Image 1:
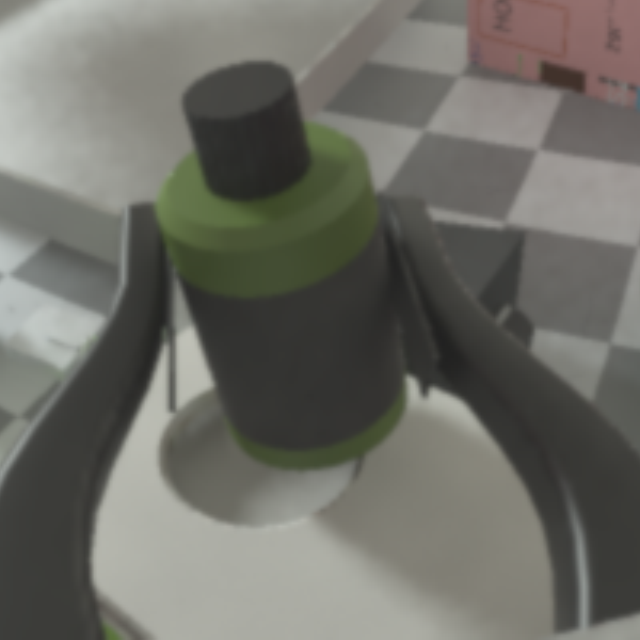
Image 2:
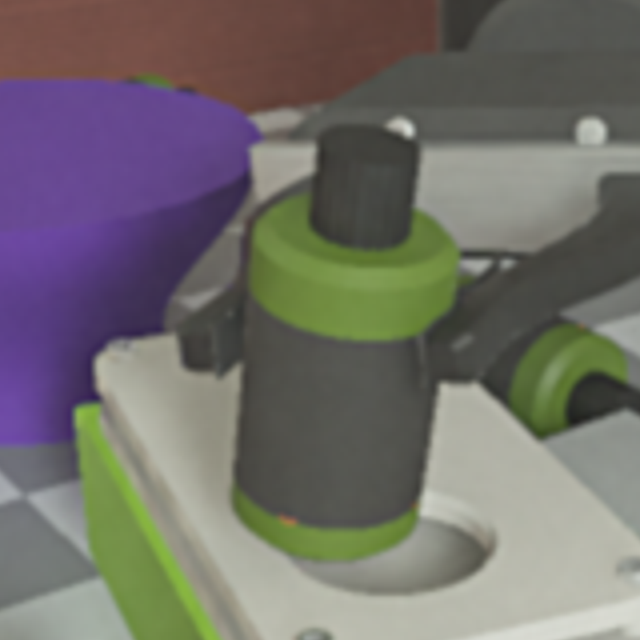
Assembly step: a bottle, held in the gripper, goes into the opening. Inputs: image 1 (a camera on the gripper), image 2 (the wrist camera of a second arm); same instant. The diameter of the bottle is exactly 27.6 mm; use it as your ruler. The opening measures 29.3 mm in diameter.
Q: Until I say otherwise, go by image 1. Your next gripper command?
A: Swing the bottle's rear end 8° right, pivoting on its leading end. Shift the bottle 9 mm left and 4 mm closer to the camera. Then guide it straight in.
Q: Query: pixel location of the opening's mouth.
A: (261, 447)
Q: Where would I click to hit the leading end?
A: (319, 409)
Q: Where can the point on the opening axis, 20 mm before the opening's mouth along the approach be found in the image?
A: (254, 361)
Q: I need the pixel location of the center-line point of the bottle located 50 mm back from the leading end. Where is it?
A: (251, 145)
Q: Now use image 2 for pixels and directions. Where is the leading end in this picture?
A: (324, 514)
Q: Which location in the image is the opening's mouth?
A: (391, 539)
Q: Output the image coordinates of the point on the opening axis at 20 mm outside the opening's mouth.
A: (390, 417)
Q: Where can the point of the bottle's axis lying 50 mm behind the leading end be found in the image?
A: (362, 203)
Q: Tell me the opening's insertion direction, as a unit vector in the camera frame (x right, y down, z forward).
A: [-0.02, 0.90, 0.43]
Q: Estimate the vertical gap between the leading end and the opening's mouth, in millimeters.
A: 4 mm
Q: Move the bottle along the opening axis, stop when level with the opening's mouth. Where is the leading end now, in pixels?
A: (324, 538)
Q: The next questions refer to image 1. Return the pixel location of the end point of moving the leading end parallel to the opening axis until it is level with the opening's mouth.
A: (319, 425)
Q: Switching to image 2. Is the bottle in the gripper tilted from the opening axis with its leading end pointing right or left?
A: Left
